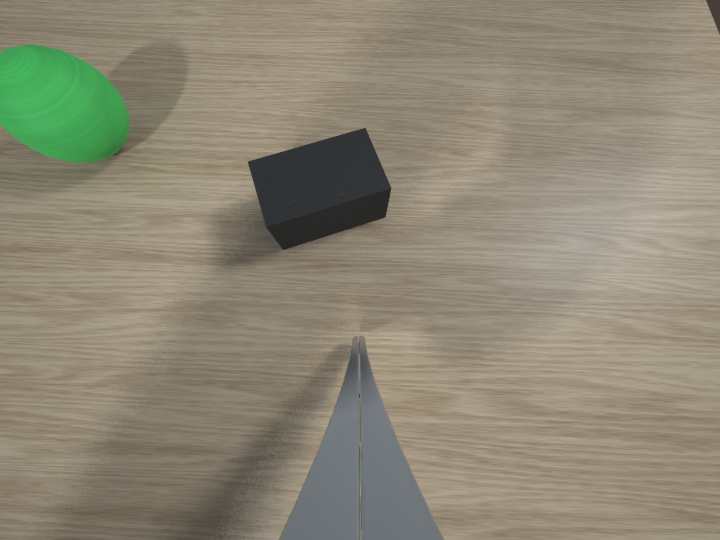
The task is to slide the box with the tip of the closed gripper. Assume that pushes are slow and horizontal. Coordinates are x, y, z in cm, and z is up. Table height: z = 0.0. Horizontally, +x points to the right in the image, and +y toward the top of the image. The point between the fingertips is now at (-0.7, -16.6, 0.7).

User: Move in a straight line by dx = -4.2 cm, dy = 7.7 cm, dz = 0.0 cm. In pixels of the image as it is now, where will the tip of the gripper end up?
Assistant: (289, 208)

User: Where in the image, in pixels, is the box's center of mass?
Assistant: (322, 191)

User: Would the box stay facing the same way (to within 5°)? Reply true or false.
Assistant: false

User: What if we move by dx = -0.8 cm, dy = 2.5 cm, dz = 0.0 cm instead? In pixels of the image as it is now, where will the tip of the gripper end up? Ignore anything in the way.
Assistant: (344, 292)
